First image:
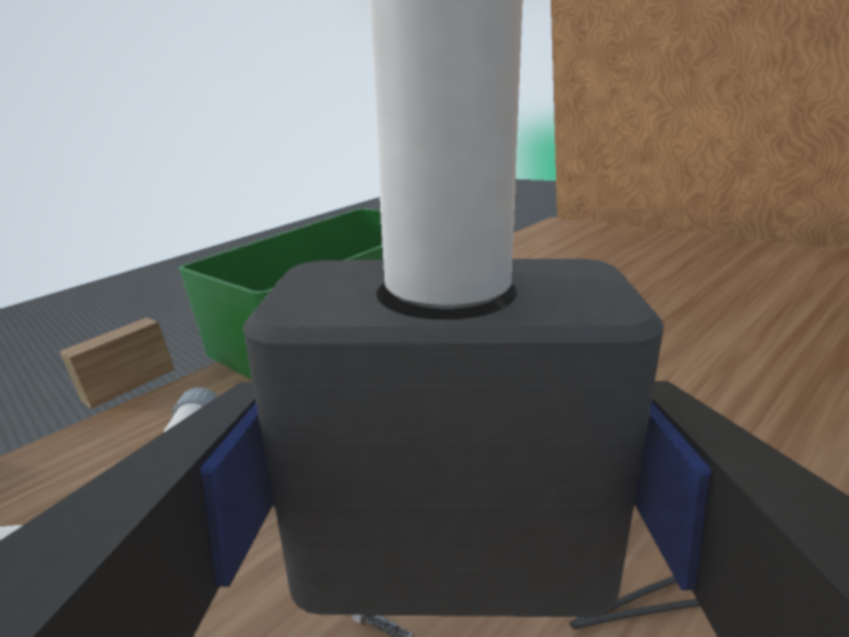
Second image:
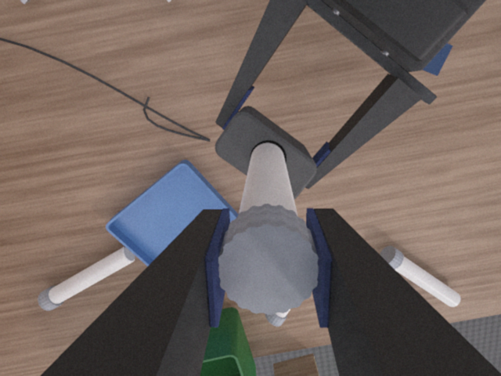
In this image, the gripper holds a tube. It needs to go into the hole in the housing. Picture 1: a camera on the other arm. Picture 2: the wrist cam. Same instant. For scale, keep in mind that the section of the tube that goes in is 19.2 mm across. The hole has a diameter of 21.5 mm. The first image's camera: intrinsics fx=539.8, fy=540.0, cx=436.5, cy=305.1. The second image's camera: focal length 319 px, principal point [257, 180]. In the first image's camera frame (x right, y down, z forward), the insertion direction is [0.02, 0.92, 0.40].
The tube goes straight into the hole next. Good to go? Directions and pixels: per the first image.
Yes. It's lined up and straight, so guide it straight in.
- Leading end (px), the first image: [448, 285]
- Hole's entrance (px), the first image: [446, 290]
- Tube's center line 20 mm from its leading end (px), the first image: [447, 151]
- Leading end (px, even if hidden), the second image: [267, 159]
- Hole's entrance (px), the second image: [268, 158]
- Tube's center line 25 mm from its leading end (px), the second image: [267, 170]
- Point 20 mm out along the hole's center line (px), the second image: [268, 167]
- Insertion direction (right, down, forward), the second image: [0.03, -0.29, 0.96]
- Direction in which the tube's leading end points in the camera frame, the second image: [0.03, -0.29, 0.96]
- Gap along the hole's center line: 0.6 mm
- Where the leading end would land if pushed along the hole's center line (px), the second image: [267, 158]
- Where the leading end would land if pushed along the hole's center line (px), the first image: [448, 289]
